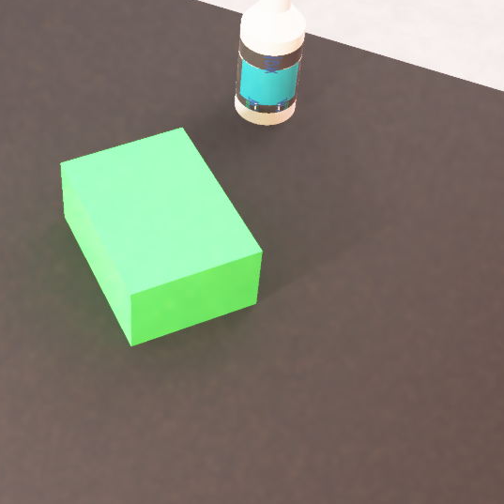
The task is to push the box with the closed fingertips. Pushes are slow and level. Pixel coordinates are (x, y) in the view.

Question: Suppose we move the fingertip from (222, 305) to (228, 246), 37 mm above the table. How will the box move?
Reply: It slides, and turns counterclockwise by about 25° (seen from above).

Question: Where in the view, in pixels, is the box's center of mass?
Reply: (157, 232)

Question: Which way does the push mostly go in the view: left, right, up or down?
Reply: up
